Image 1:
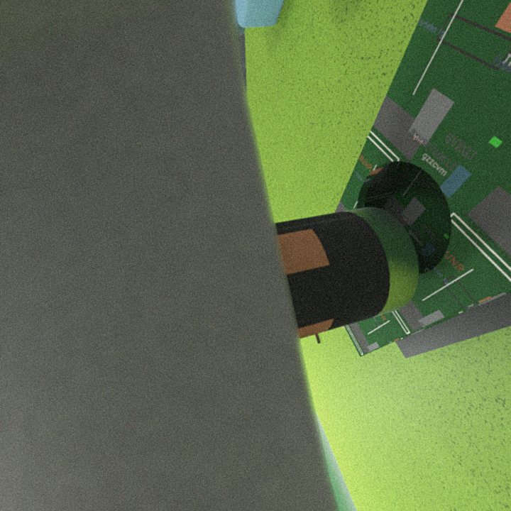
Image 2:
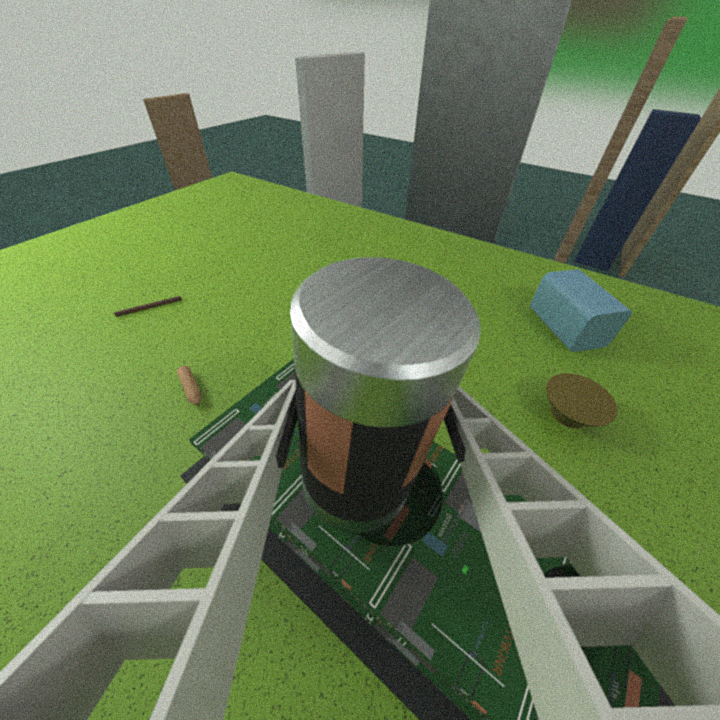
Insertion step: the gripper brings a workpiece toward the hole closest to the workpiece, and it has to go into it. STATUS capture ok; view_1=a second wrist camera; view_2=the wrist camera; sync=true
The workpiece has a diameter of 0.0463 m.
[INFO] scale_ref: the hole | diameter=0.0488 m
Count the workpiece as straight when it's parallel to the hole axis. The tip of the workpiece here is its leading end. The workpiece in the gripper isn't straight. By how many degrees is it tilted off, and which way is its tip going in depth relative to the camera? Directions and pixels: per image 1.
2°, tip away from the camera
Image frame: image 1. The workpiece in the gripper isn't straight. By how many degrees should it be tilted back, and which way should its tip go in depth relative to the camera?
2°, tip toward the camera
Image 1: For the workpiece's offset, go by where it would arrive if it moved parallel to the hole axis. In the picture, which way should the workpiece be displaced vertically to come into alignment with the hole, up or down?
Up
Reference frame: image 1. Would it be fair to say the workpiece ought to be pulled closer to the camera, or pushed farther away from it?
pulled
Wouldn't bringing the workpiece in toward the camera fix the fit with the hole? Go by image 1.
Yes
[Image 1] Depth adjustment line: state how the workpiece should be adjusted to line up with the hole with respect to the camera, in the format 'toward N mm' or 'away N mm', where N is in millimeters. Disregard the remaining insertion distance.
toward 7.8 mm
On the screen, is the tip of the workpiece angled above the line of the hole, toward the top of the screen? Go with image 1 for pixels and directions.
No
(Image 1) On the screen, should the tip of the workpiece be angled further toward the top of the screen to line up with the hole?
Yes
